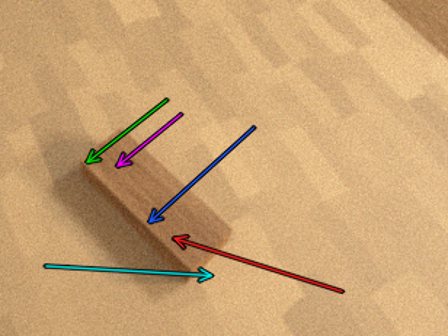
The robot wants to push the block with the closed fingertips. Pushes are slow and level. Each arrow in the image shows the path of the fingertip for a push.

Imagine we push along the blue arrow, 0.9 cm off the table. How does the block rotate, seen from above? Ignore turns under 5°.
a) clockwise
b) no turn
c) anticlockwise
a
